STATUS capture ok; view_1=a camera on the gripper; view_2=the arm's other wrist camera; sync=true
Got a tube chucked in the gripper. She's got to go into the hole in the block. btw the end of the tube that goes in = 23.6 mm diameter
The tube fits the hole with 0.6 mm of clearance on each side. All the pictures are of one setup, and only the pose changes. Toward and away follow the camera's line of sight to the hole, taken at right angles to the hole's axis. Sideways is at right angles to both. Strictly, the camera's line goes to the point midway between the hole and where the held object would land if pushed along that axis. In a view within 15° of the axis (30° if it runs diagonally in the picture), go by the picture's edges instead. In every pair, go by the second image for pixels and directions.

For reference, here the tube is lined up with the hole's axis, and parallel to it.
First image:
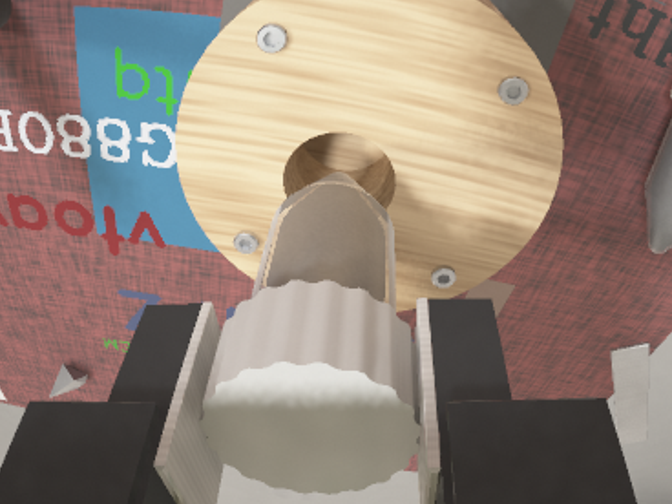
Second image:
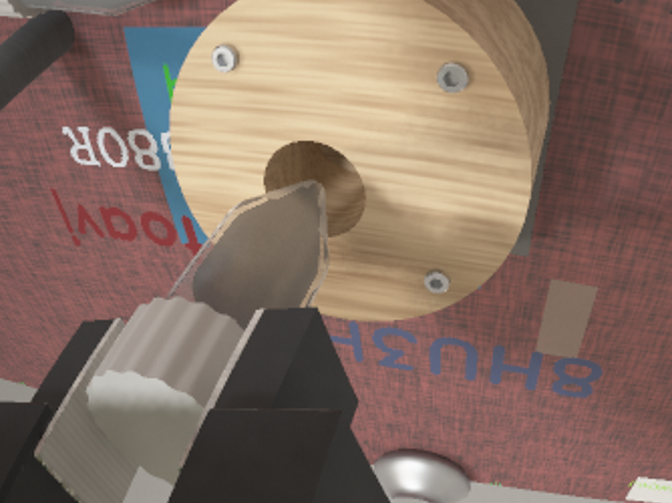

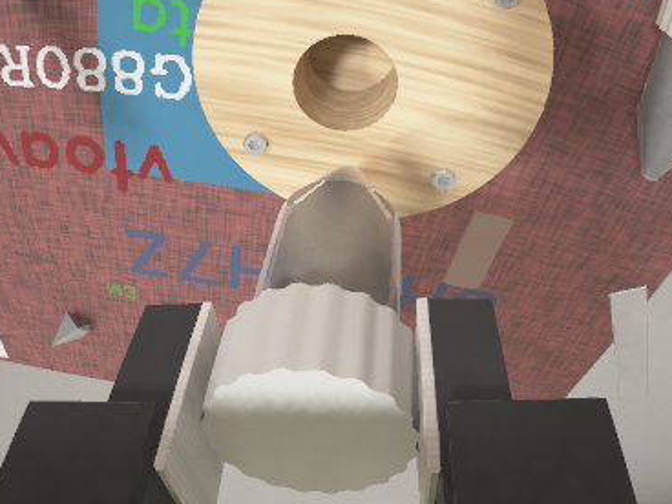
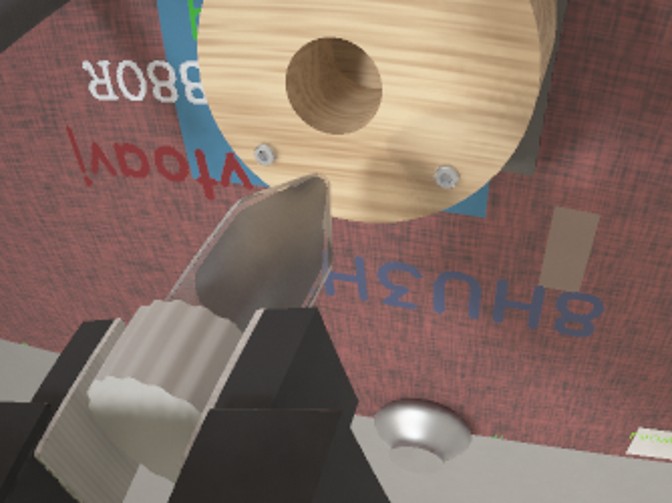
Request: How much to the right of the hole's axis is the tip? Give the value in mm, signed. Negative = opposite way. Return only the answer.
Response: 11.9
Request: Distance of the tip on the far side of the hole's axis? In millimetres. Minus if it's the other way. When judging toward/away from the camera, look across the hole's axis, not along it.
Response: 8.2

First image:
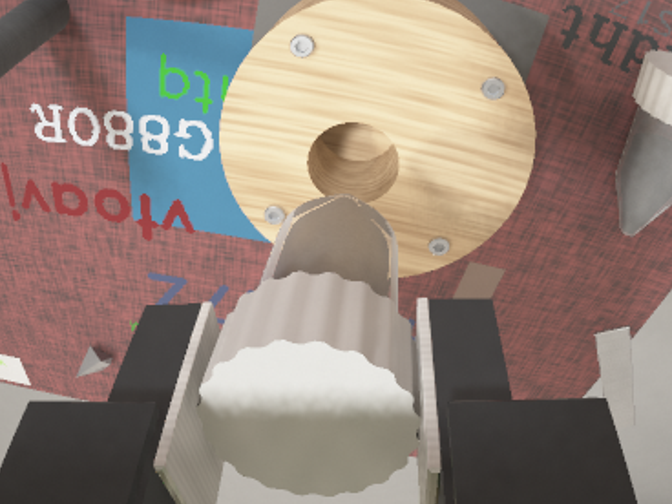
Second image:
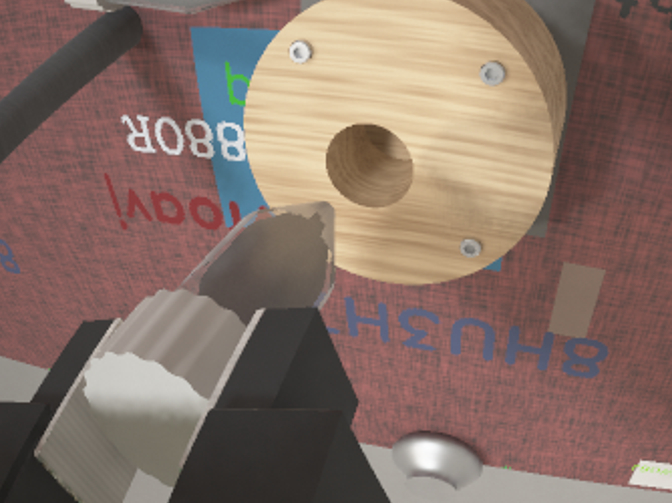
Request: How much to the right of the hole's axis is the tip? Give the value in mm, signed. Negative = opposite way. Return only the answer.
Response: -2.5
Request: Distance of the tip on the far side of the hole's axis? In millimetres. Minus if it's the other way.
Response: -2.2

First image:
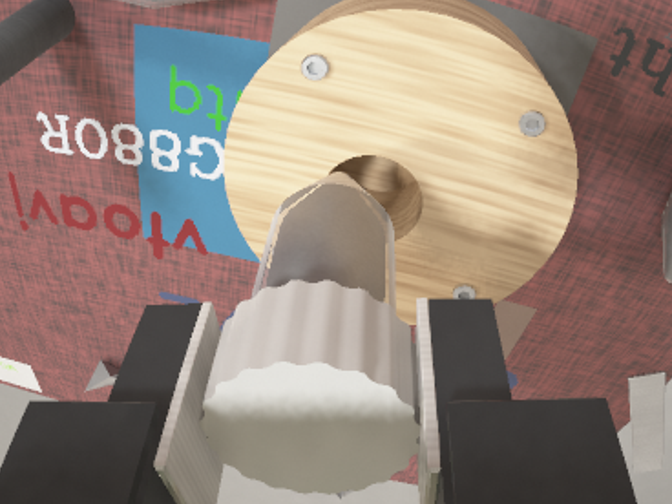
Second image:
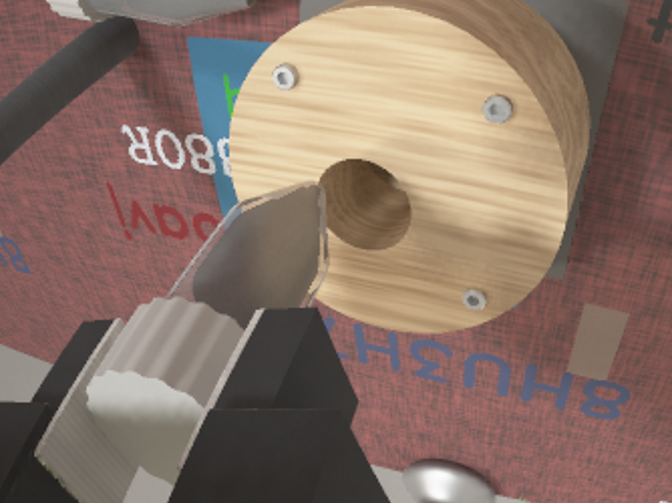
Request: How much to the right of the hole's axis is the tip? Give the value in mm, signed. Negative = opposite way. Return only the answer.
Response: -11.0
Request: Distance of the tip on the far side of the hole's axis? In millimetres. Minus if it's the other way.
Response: -1.6

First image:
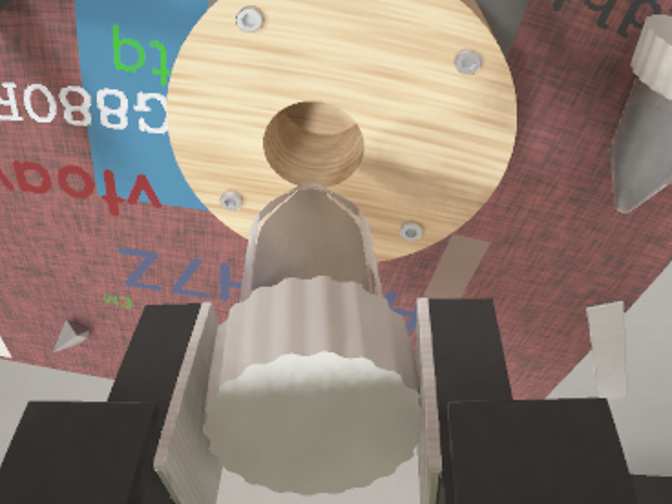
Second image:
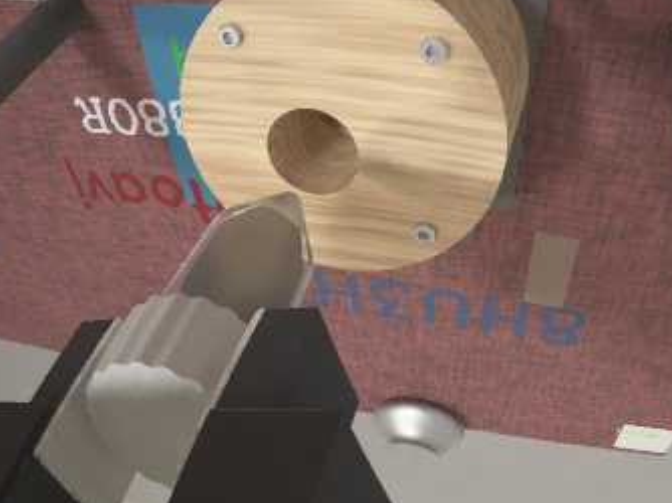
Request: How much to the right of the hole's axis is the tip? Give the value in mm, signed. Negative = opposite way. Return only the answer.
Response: 2.3
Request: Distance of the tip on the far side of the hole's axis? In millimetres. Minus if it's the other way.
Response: 0.9

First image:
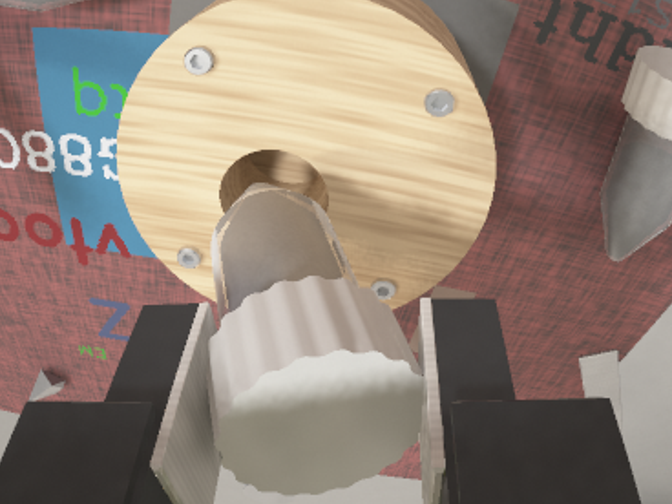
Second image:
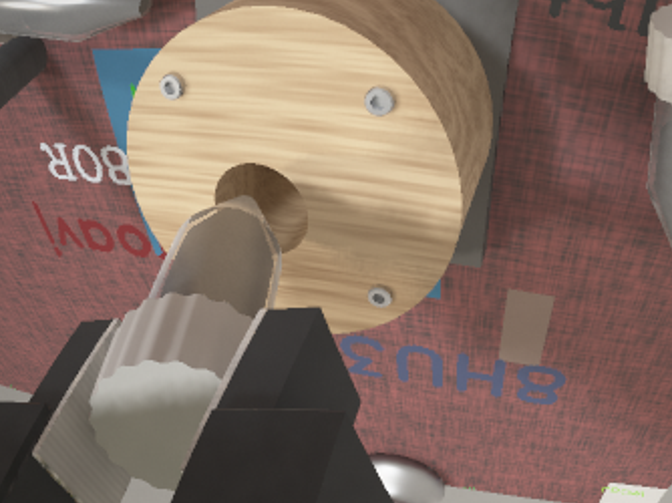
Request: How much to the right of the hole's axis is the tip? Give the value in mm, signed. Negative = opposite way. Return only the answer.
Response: -3.4
